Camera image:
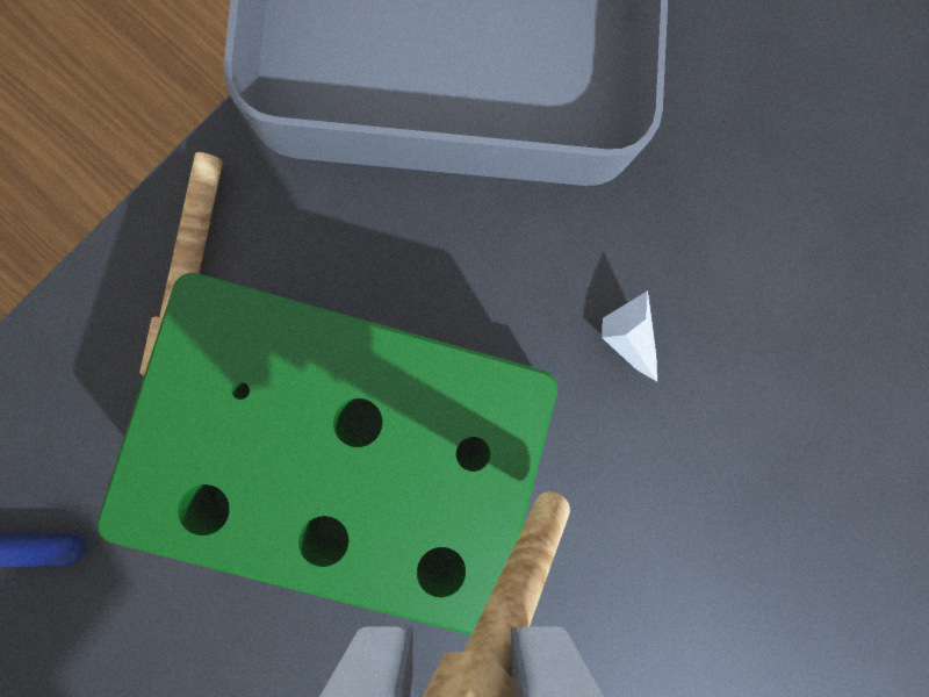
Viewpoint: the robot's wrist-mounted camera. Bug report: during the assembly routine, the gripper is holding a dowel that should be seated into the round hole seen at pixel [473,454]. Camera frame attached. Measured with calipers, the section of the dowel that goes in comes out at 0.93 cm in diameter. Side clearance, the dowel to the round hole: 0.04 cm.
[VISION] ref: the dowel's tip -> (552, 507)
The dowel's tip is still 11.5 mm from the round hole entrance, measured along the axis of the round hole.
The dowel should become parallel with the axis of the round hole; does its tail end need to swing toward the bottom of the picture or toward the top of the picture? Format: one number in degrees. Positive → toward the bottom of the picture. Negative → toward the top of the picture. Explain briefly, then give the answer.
Tip at (552, 507)
50 mm back along its center line: (497, 639)
If it were straight, that would be at (613, 567)
The difference has a component of 84.1 px toward the bottom of the picture
At about 5.58 px/mm, that's 84.1 / 5.58 = 15.1 mm
Its tail end leans asin(15.1 / 50) = 18° that way, so its tip points toward the top of the picture
Answer: -18

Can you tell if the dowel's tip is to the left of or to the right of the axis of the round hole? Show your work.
Tip at (552, 507), round hole at (473, 454)
Gap along the axis ≈ 11.5 mm
Pushed straight in, it lands at (543, 498)
Its miss has a component of 70.3 px right
Scale that way ≈ 3.42 px/mm
Offset = 70.3 / 3.42 = 20.6 mm
Answer: Right

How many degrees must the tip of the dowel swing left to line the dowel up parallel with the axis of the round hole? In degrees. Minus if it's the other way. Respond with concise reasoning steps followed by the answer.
Tip at (552, 507)
50 mm back along its center line: (497, 639)
If it were straight, that would be at (613, 567)
The difference has a component of 108.9 px left
At about 5.36 px/mm, that's 108.9 / 5.36 = 20.3 mm
Its tail end leans asin(20.3 / 50) = 24° that way, so its tip points right
Answer: 24

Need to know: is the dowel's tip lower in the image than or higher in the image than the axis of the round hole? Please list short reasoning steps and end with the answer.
Tip at (552, 507), round hole at (473, 454)
Gap along the axis ≈ 11.5 mm
Pushed straight in, it lands at (543, 498)
Its miss has a component of 45.5 px toward the bottom of the picture
Scale that way ≈ 3.49 px/mm
Offset = 45.5 / 3.49 = 13.0 mm
Answer: Lower

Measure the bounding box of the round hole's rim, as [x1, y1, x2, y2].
[456, 436, 490, 471]

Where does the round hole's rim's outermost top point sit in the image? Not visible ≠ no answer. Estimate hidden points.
(473, 436)

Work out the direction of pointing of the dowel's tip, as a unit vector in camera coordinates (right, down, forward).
[0.35, -0.24, 0.91]
